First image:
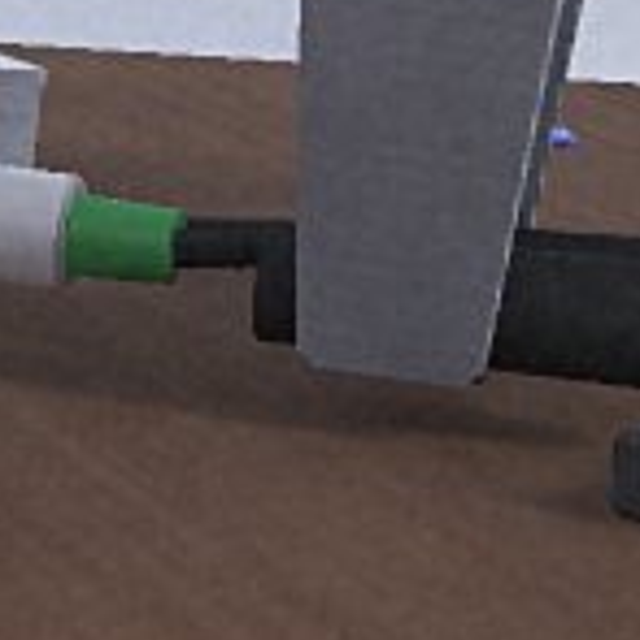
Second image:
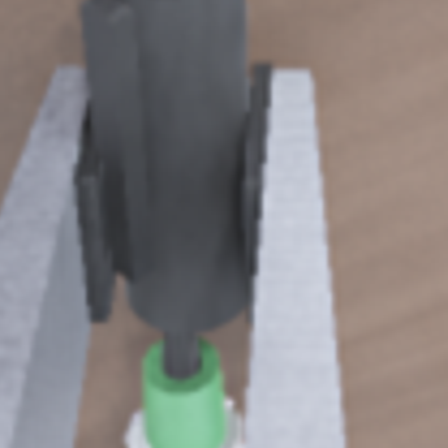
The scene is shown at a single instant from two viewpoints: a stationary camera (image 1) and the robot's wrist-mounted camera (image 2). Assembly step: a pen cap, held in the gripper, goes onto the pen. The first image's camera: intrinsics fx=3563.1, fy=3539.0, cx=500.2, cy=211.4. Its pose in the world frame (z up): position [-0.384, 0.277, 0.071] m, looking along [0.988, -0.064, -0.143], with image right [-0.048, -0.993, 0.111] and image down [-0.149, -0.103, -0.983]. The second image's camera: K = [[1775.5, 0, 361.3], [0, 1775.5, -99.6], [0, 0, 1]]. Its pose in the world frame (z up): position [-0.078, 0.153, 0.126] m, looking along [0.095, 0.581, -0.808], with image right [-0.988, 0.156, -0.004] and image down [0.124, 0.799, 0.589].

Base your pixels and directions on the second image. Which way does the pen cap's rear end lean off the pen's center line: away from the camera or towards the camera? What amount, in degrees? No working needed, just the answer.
0 degrees
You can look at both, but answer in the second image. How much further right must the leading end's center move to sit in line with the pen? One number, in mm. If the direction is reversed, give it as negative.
-1
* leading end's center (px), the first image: [264, 278]
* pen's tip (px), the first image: [244, 256]
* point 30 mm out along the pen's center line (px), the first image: [548, 296]
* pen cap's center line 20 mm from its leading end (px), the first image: [467, 304]
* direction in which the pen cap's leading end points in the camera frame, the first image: [-0.99, -0.12, 0.11]
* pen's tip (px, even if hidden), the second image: [178, 317]
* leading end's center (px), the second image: [190, 286]
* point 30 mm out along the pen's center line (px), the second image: [162, 79]
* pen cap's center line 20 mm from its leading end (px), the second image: [180, 132]
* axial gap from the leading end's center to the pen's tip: 2 mm
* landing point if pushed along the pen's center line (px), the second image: [191, 303]
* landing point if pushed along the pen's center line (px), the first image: [240, 275]
